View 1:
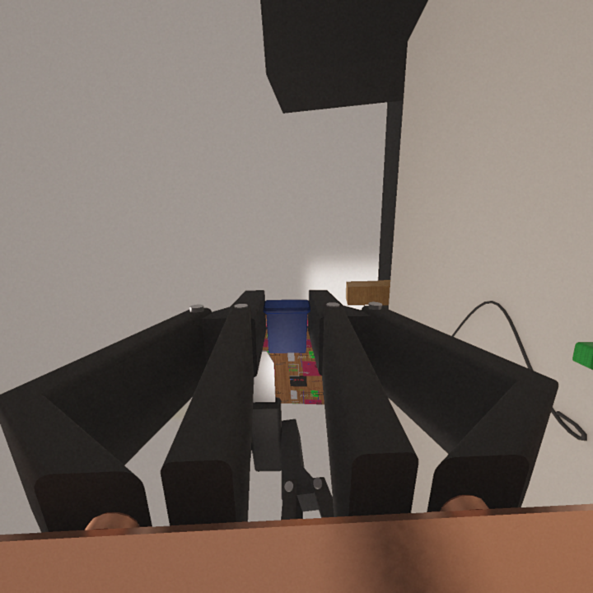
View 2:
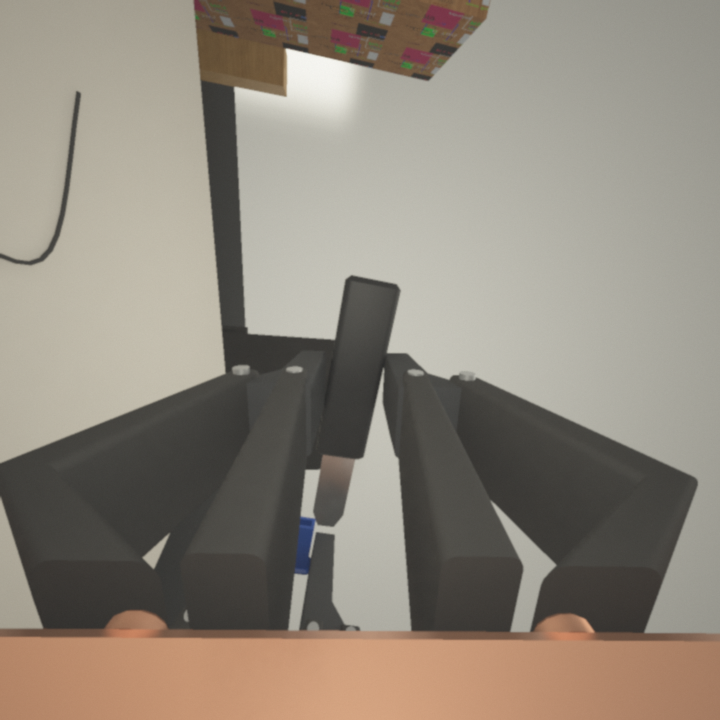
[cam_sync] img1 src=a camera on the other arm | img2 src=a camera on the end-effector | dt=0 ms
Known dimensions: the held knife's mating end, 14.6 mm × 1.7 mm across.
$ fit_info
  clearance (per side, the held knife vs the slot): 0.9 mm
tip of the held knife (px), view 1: [259, 351]
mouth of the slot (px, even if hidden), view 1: [287, 348]
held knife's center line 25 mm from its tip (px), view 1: [261, 383]
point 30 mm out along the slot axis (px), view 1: [287, 387]
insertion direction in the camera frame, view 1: [0.01, -0.87, -0.50]
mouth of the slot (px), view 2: [295, 520]
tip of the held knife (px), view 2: [325, 525]
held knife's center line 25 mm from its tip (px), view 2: [334, 482]
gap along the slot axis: 0.6 mm
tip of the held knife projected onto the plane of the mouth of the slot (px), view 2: [325, 526]
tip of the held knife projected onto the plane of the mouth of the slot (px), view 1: [258, 350]
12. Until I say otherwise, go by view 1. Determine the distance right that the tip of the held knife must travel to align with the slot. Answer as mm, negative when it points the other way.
+14.9
